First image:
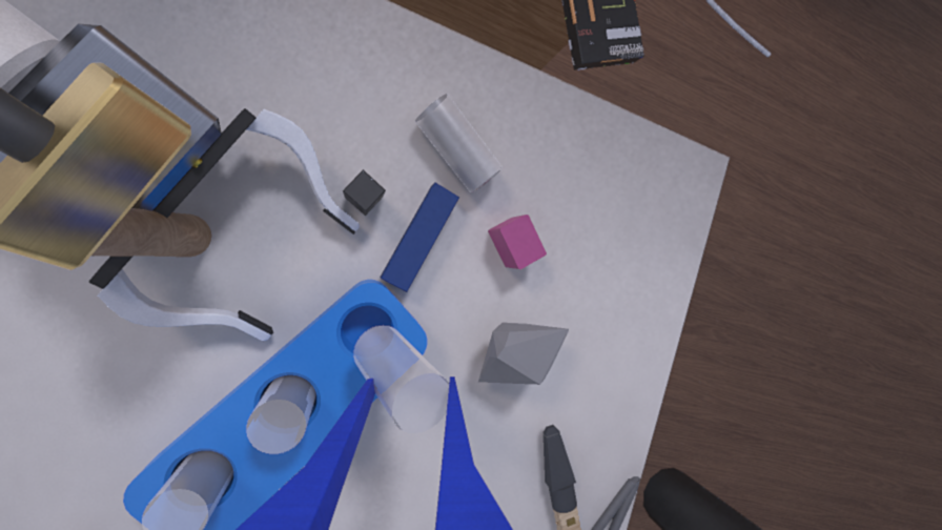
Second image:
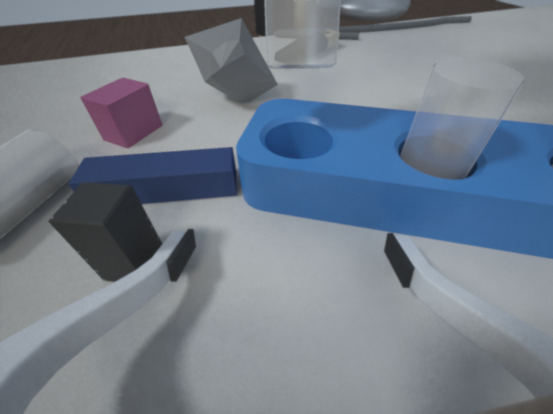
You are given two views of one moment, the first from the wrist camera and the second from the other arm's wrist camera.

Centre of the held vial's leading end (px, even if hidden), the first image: (378, 349)
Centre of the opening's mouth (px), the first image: (367, 332)
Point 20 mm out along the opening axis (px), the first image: (368, 340)
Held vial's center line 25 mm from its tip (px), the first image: (397, 371)
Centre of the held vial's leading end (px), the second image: (301, 67)
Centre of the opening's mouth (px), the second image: (298, 135)
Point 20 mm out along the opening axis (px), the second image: (301, 85)
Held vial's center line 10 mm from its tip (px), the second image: (301, 35)
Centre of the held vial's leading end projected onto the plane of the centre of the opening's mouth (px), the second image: (298, 127)
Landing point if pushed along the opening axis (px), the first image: (376, 338)

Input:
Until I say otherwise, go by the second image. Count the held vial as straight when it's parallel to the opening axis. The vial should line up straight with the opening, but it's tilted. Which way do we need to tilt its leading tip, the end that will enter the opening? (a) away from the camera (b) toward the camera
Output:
a

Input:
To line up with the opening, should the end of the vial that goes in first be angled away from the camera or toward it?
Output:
away

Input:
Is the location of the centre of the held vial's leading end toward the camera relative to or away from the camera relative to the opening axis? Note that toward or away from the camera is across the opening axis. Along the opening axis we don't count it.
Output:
Away

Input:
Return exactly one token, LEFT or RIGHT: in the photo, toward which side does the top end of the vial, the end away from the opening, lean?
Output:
LEFT

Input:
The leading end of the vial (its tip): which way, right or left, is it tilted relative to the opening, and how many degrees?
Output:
Right, 2°
